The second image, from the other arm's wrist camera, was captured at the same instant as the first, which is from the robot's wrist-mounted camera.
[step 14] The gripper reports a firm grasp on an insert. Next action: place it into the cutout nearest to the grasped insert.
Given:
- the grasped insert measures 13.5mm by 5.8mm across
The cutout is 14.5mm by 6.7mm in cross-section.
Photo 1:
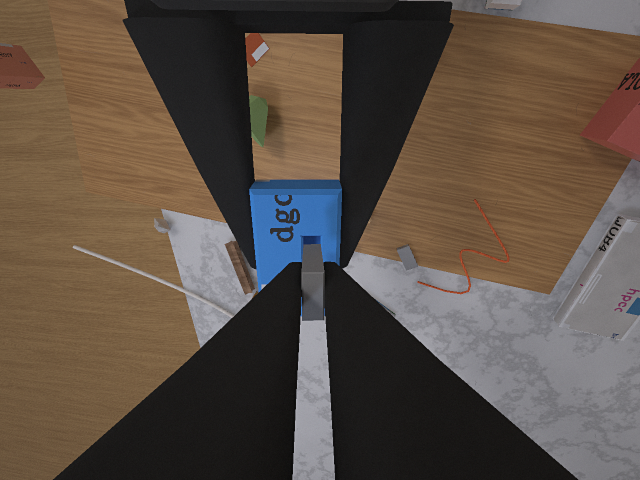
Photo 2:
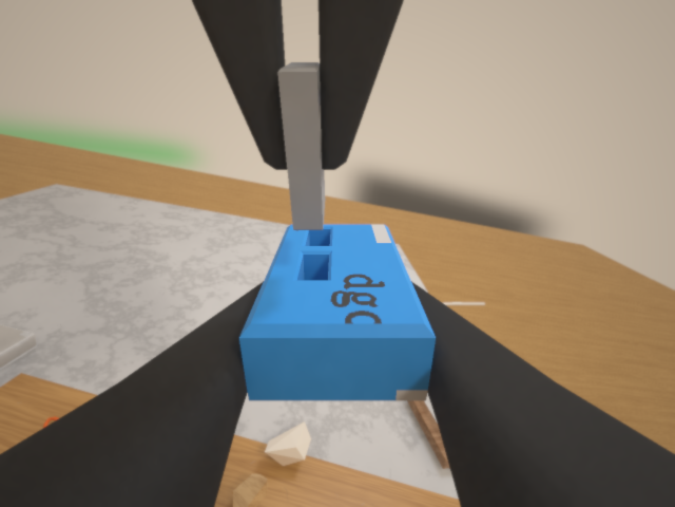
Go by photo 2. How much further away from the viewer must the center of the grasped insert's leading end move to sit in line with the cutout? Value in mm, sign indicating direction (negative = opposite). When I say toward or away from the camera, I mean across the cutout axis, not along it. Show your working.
Photo 2: leading end at (310, 215), cutout at (314, 264)
Photo 1: leading end at (312, 263), cutout at (311, 254)
Let g be the gap along the axis, d the offset away from photo 2's camera, and s the offset to the right in photo 2
s ≈ -0.5 mm
In photo 2 it looks 10.3 mm out along the axis: 0.9 g + 0.43 d = 10.3
In photo 1 it looks 3.0 mm out along the axis: 0.45 g + 0.89 d + 0.08 s = 3.0
Solving: g = 12.9 mm, d = -3.1 mm
Answer: 3.1

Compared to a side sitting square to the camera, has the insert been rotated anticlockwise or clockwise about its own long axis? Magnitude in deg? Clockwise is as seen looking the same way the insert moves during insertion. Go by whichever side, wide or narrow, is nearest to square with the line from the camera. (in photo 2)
6 degrees clockwise

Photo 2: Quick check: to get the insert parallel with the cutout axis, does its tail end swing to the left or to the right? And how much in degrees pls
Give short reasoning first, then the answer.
Leading end at (310, 215)
20 mm back along its center line: (304, 113)
If it were straight, that would be at (307, 111)
The difference has a component of 2.5 px to the left
At about 5.55 px/mm, that's 2.5 / 5.55 = 0.5 mm
Its tail end leans asin(0.5 / 20) = 1° that way, so its leading end points to the right
Answer: 1 degree right

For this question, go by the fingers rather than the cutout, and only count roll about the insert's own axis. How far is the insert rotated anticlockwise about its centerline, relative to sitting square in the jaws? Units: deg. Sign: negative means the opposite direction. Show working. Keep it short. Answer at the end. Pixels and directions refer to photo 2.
Across its leading end, its midline runs from (298, 215) to (322, 215)
Square in the fingers, that would run from (298, 215) to (322, 215)
So it's rolled about 0°
Answer: 0

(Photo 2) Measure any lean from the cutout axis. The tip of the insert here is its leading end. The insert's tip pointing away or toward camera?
away
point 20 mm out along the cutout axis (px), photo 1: (311, 282)
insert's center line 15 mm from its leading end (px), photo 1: (312, 279)
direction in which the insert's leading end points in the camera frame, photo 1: [-0.03, -0.25, 0.97]
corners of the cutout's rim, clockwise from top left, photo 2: (303, 251), (329, 251), (327, 278), (296, 278)
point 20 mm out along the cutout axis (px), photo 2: (311, 178)
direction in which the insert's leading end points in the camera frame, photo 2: [0.01, 0.83, 0.56]
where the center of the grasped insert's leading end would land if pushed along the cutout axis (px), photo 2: (312, 270)
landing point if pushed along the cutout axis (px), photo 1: (312, 246)
